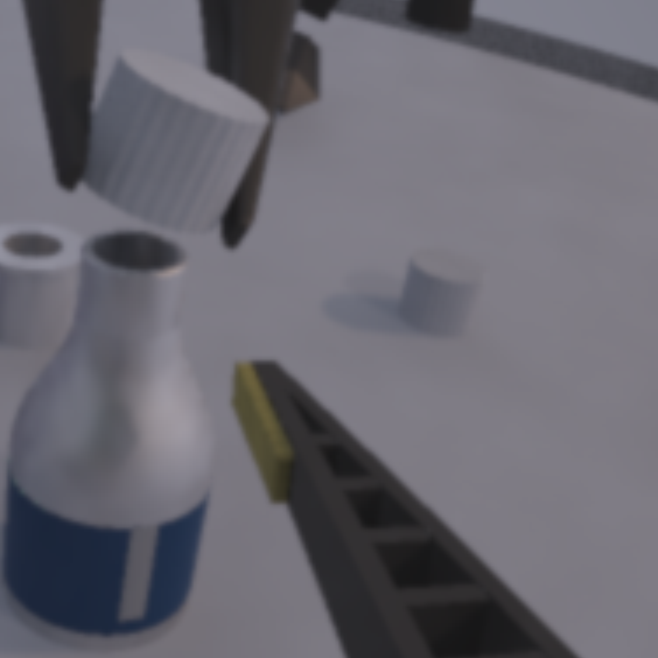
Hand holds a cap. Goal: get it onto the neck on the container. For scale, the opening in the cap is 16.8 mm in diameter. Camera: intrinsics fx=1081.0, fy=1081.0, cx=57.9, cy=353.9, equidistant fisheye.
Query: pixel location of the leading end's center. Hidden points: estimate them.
(145, 192)

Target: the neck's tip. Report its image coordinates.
(135, 250)

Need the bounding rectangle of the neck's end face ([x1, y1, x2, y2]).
[81, 228, 188, 275]

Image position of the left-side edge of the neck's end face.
(81, 244)

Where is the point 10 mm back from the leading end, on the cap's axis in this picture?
(173, 131)

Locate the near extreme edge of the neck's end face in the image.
(132, 274)

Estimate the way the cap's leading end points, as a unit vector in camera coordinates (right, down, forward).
[-0.36, 0.80, 0.47]

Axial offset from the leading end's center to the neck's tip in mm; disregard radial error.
11 mm

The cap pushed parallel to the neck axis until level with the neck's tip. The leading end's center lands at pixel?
(137, 263)

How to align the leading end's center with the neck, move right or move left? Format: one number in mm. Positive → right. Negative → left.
-1

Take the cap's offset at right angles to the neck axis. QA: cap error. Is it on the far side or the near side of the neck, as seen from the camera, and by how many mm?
Near side, 4 mm

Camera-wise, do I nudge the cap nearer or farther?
farther

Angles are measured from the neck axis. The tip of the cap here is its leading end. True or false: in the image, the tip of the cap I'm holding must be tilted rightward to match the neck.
True

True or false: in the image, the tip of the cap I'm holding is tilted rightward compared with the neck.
False
